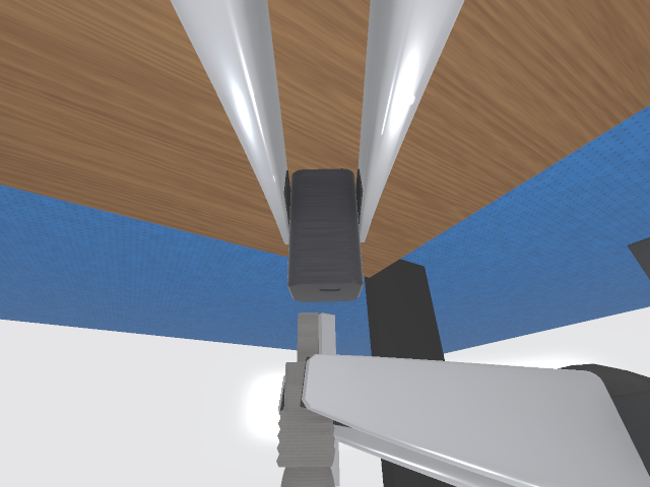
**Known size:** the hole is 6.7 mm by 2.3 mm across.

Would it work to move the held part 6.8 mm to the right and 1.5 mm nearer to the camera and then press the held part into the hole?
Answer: No. Roll the held part 3° clockwise, as seen from its tail end. Then make that move, and push it straight in.
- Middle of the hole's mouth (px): [329, 290]
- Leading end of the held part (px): [308, 313]
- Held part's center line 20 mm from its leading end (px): [308, 384]
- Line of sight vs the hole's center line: 73°
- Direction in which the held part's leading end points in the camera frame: [-0.02, -0.90, 0.44]
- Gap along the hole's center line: 6.7 mm
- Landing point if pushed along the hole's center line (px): [308, 292]
